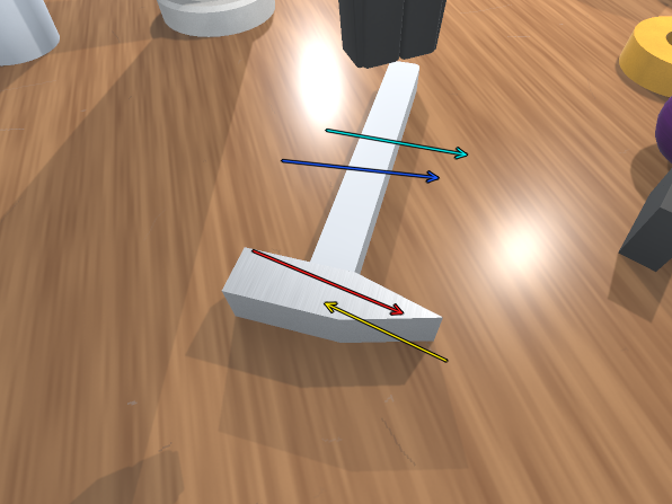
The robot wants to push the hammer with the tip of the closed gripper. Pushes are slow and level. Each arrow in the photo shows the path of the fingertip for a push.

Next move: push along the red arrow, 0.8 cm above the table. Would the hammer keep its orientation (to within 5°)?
No
